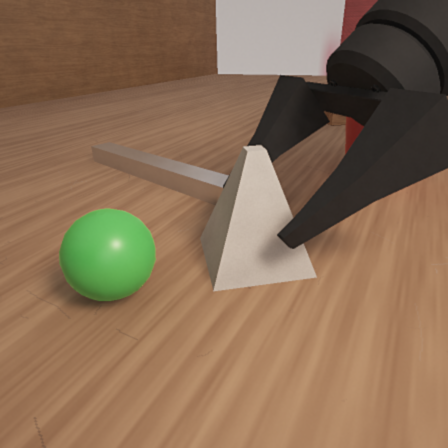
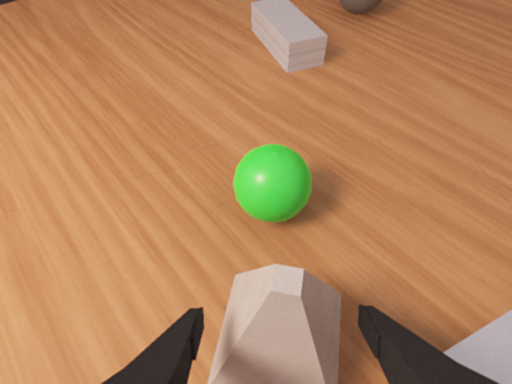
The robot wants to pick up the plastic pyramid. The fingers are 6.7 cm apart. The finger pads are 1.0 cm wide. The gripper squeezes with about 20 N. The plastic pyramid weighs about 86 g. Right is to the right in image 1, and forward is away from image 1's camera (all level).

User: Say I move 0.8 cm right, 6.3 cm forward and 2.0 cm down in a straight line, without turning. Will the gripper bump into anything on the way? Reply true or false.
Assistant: true
